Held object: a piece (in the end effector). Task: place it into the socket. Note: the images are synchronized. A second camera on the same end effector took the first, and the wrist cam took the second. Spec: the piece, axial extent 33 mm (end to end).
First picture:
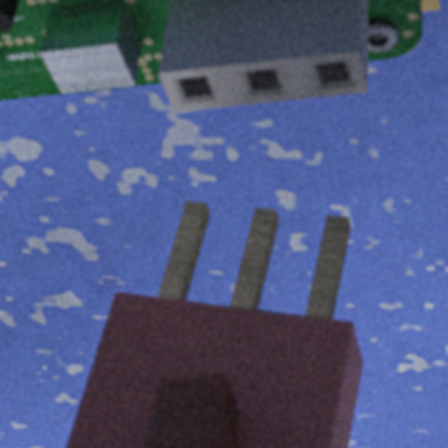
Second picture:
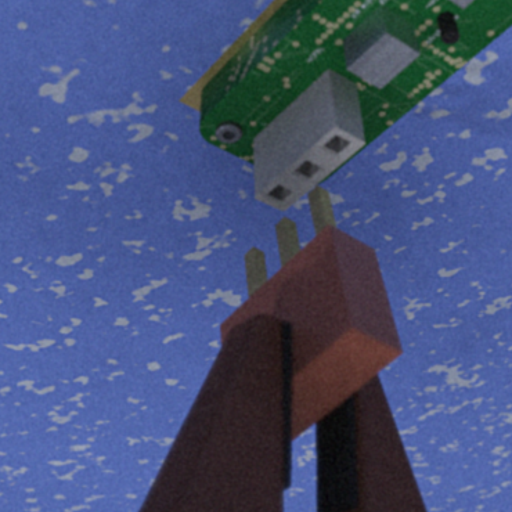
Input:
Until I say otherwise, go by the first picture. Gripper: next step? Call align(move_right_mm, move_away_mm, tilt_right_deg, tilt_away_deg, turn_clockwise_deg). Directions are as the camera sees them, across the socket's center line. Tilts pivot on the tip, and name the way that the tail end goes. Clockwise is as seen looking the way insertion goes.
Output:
align(-1.6, -5.6, 9, -5, -3)

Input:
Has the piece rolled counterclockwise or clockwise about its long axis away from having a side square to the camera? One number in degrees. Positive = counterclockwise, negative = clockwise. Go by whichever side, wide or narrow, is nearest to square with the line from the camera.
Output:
17.2
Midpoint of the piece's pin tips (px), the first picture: [267, 214]
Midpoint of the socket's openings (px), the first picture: [262, 82]
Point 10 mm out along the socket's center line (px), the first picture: [257, 152]
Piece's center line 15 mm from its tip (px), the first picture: [236, 338]
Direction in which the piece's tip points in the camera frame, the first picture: [0.24, -0.79, 0.56]
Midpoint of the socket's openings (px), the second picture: [308, 171]
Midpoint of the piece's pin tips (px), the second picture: [285, 223]
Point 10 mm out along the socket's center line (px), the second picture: [311, 216]
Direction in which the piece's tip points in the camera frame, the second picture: [-0.13, -0.58, 0.80]
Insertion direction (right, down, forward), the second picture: [-0.05, -0.70, 0.71]
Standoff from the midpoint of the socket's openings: 1.4 cm
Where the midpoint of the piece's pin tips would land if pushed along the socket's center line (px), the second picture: [282, 158]
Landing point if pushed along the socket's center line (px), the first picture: [274, 114]

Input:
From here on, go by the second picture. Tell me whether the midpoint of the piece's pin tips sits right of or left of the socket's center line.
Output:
Left

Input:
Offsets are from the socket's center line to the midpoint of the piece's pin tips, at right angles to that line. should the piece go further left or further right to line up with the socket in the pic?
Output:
further right
